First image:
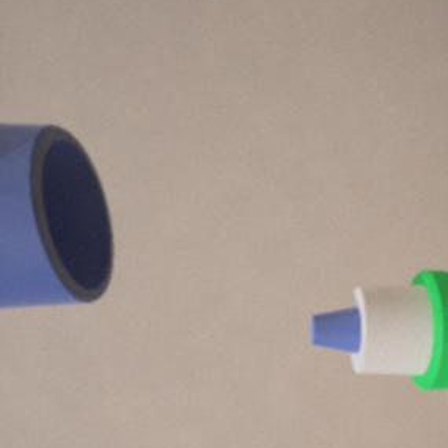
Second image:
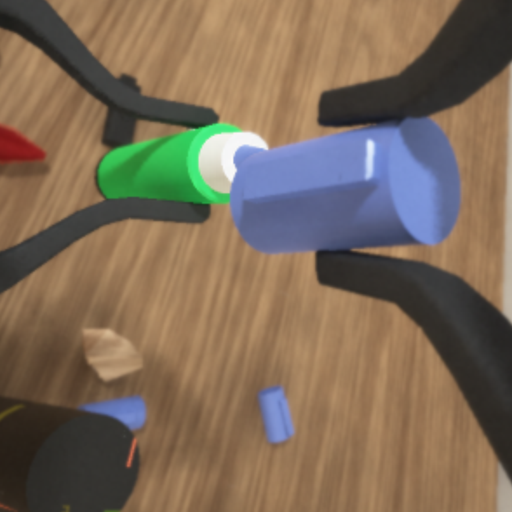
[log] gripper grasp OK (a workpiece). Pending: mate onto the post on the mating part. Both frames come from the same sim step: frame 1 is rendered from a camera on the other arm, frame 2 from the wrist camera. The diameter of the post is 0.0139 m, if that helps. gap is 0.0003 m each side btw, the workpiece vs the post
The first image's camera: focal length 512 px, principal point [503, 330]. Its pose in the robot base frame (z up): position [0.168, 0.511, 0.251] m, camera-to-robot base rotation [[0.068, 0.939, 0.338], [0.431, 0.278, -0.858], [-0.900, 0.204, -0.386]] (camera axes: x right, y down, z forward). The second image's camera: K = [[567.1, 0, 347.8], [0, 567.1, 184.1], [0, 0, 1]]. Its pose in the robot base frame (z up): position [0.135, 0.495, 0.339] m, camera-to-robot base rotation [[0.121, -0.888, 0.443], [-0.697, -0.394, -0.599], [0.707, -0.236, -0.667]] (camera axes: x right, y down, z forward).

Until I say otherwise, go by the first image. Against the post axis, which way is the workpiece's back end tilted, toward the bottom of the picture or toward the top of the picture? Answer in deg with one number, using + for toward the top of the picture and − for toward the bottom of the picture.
-6
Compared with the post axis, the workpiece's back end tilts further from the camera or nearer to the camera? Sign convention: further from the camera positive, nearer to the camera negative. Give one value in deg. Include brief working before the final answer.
If it were straight, the workpiece would be seen about 103° from end-on
It's seen about 109° from end-on
Its back end leans 109 - 103 = 6° further from the camera, so its leading end points nearer to the camera
Answer: +6
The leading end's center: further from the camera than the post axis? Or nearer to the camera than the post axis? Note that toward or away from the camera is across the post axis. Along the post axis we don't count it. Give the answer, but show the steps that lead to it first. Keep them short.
The first image: leading end at [80, 217], post at [311, 330]
The second image: leading end at [270, 202], post at [262, 158]
Let g be the gap along the axis, d the offset away from the first image's camera, and s the offset downward in the first image
s ≈ -12.1 mm
In the first image it looks 21.4 mm out along the axis: 0.99 g + 0.11 d + 0.01 s = 21.4
In the second image it looks 0.1 mm out along the axis: 0.55 g + 0.78 d + 0.29 s = 0.1
Solving: g = 23.0 mm, d = -11.6 mm
Answer: Nearer
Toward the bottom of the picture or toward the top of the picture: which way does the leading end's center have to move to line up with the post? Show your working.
Leading end at [80, 217], post at [311, 330]
Gap along the axis ≈ 22.9 mm
Pushed straight on, it lands at [323, 236]
Its miss has a component of 93.5 px toward the top of the picture
Scale that way ≈ 7.73 px/mm
Offset = 93.5 / 7.73 = 12.1 mm
Answer: Down
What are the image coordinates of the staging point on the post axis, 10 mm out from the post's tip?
[231, 330]
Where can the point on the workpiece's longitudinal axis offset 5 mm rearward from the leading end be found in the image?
[17, 218]
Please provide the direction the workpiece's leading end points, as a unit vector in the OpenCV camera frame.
[0.94, -0.09, 0.33]
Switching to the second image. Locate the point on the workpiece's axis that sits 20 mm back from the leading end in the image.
[364, 188]
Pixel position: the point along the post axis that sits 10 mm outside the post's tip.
[290, 154]
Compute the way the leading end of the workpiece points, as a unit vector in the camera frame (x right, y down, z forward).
[-0.76, 0.12, 0.64]
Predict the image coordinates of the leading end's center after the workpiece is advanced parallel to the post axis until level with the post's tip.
[204, 204]
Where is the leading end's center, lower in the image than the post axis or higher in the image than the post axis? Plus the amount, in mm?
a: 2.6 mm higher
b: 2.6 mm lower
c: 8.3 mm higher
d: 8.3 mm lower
d
